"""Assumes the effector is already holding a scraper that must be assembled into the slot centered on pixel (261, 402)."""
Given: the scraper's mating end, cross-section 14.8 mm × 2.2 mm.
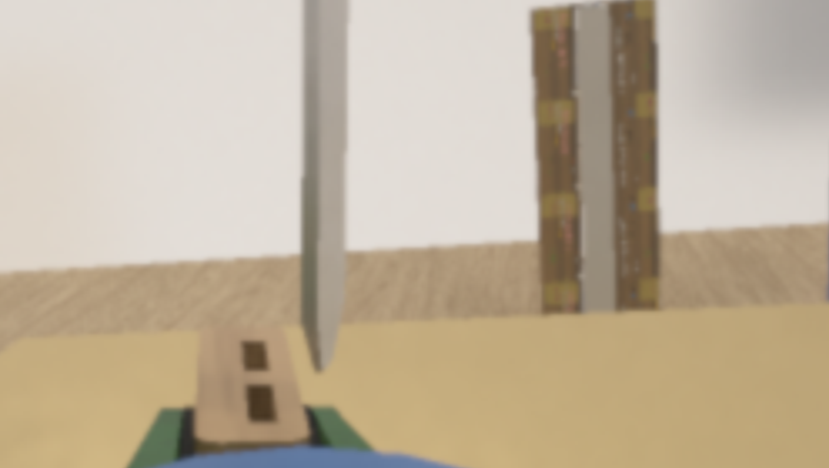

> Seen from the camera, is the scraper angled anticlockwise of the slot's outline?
No

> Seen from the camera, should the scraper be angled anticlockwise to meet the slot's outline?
Yes

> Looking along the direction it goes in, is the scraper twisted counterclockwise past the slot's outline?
No.

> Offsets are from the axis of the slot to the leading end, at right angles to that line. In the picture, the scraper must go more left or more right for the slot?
More left

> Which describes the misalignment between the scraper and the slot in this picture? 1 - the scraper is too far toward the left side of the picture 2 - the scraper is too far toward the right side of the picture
2
